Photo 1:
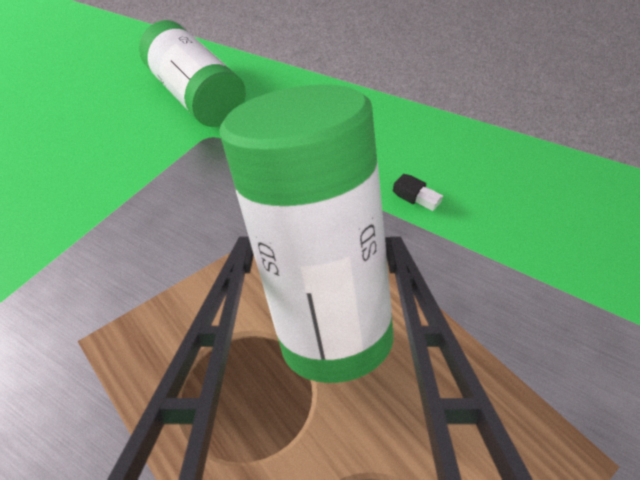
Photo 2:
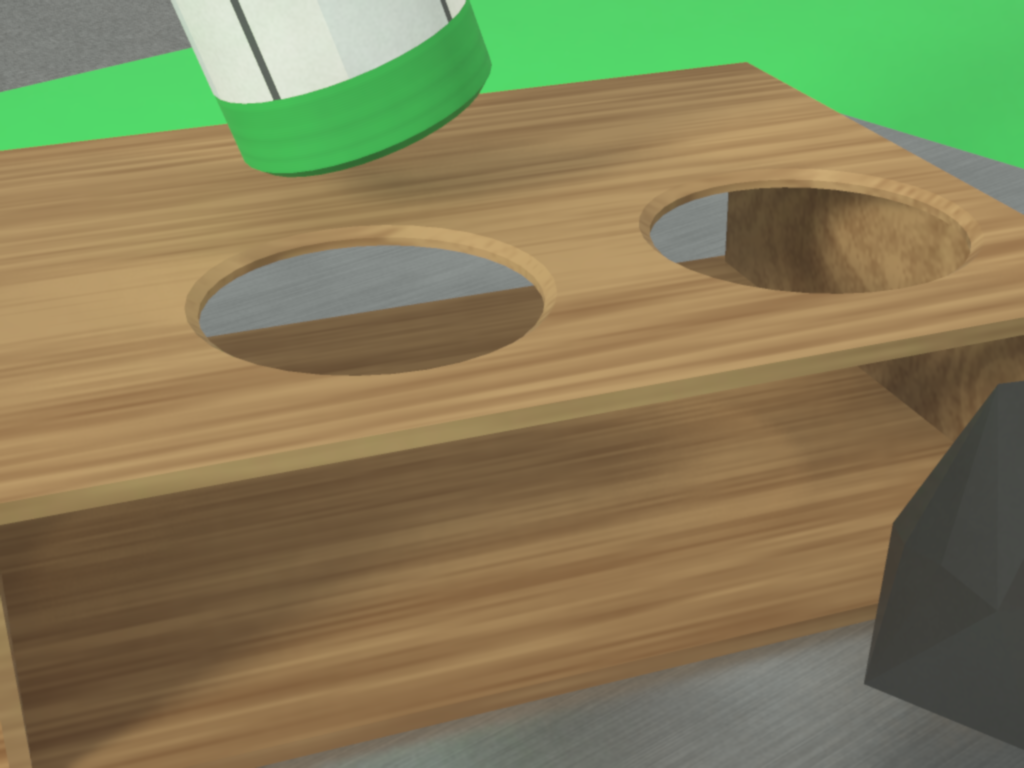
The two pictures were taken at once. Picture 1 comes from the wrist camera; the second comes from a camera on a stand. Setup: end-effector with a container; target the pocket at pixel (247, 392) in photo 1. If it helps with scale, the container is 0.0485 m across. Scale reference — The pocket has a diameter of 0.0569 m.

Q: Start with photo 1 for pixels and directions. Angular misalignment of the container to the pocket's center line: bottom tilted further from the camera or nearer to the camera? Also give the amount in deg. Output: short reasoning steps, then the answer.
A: If it were straight, the container would be seen about 28° from end-on
It's seen about 44° from end-on
Its top leans 44 - 28 = 16° further from the camera, so its bottom points nearer to the camera
=> 16° nearer

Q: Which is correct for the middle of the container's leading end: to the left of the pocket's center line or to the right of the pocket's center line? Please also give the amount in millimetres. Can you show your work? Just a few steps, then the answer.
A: Bottom at [337, 340], pocket at [247, 392]
Gap along the axis ≈ 16.7 mm
Pushed straight in, it lands at [335, 358]
Its miss has a component of 90.3 px to the right
Scale that way ≈ 2.25 px/mm
Offset = 90.3 / 2.25 = 40.1 mm
=> 40.1 mm right

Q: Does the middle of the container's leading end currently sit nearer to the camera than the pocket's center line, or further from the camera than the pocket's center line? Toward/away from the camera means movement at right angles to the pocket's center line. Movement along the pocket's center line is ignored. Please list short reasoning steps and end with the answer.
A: Photo 1: bottom at [337, 340], pocket at [247, 392]
Photo 2: bottom at [369, 116], pocket at [372, 292]
Let g be the gap along the axis, d the offset away from photo 1's camera, and s the offset to the right in photo 1
s ≈ 40.2 mm
In photo 1 it looks 10.2 mm out along the axis: 0.4 g + 0.89 d - 0.21 s = 10.2
In photo 2 it looks 32.2 mm out along the axis: 0.92 g + 0.14 d + 0.38 s = 32.2
Solving: g = 16.3 mm, d = 13.6 mm
=> further

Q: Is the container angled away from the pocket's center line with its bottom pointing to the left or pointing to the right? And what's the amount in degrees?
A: 8° right
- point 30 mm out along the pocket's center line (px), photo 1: [239, 361]
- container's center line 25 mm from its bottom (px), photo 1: [329, 297]
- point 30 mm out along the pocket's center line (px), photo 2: [362, 116]
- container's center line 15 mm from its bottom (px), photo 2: [339, 41]
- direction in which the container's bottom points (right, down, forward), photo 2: [0.32, 0.81, 0.49]
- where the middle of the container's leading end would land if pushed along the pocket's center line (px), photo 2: [374, 202]

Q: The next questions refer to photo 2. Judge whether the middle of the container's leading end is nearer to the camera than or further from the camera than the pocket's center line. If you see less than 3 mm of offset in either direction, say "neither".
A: further
